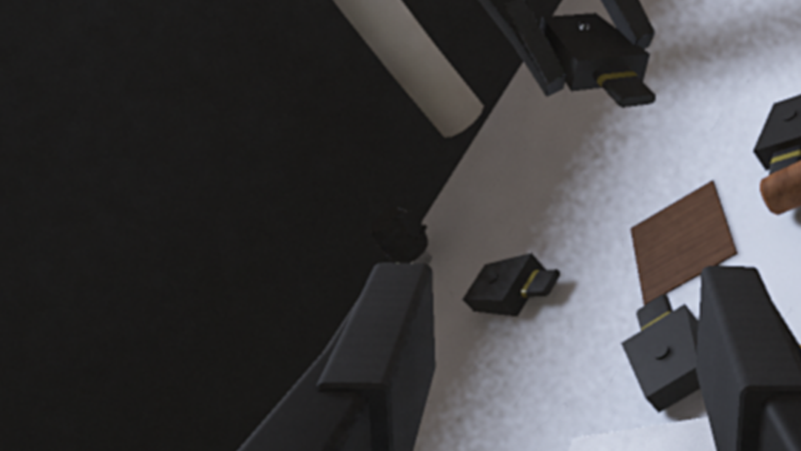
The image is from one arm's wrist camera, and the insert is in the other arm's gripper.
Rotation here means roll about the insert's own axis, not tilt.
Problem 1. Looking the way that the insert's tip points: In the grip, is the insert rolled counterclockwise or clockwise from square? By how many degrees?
counterclockwise, 25°
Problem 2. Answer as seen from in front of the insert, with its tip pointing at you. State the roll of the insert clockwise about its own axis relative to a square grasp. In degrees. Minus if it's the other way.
25
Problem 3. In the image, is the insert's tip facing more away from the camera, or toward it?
toward
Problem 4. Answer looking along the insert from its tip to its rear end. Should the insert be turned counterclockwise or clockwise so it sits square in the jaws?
counterclockwise
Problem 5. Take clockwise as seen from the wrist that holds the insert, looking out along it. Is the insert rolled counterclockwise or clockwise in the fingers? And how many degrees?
counterclockwise, 25°
